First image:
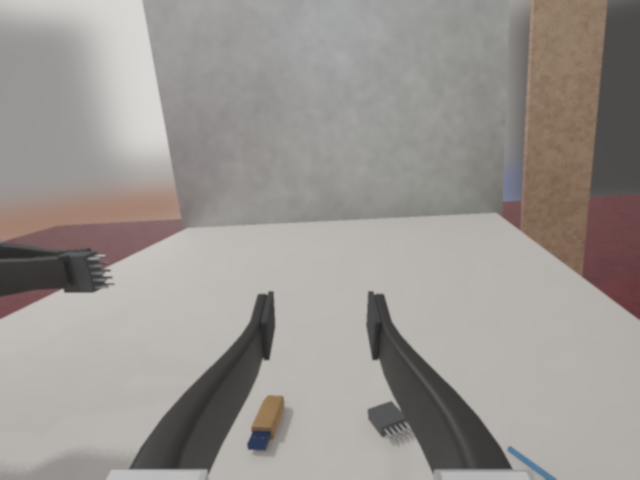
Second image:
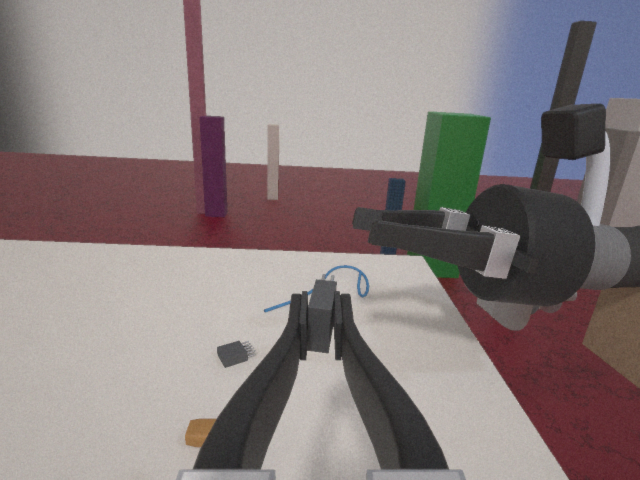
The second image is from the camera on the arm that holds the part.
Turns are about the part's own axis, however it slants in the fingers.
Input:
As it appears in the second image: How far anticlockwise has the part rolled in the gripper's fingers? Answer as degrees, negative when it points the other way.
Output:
-3
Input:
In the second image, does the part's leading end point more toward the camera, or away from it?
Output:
Away
